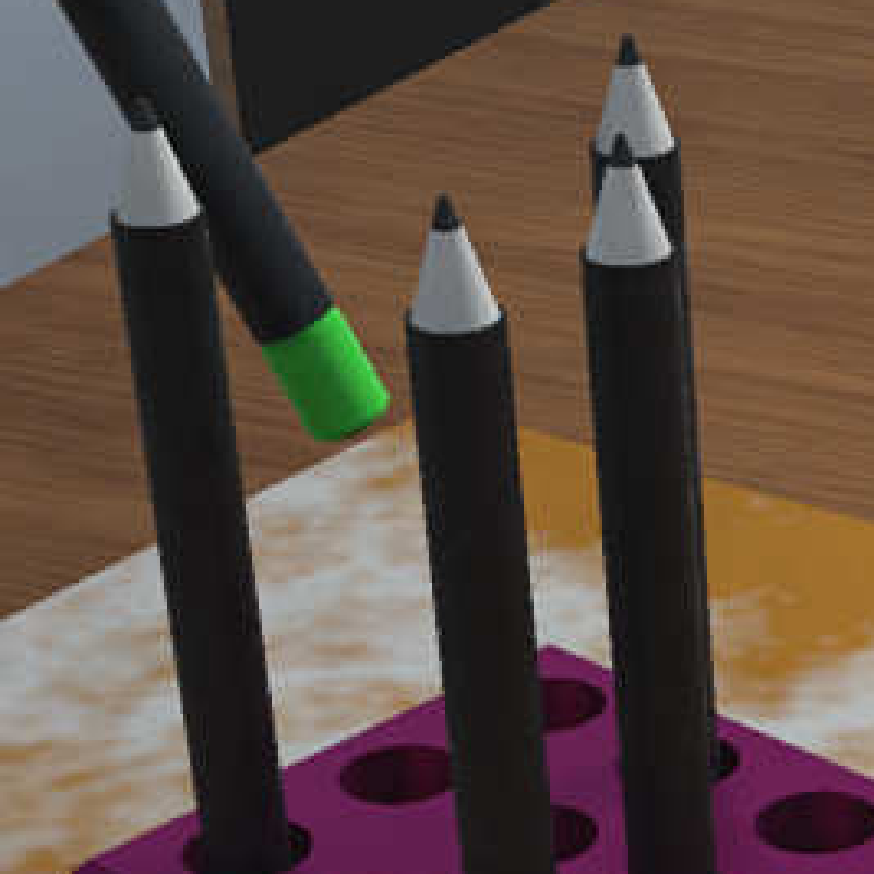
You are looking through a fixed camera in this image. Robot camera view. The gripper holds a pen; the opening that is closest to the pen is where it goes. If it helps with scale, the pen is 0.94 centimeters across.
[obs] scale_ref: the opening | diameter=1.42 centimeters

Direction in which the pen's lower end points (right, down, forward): [0.40, 0.80, 0.45]
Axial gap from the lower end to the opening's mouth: 42 mm
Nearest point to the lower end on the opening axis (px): [362, 433]
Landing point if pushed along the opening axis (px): [393, 765]
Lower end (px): [354, 425]
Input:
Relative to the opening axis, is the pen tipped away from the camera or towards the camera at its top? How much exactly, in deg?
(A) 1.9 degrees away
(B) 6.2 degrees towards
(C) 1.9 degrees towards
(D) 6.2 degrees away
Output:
D
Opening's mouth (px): [401, 774]
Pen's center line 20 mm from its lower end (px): [260, 262]
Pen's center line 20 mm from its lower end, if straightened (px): [333, 248]
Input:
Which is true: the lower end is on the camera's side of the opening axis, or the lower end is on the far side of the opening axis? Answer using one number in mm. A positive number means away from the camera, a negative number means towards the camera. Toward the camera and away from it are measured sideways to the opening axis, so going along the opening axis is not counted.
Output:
+2
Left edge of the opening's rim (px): [338, 781]
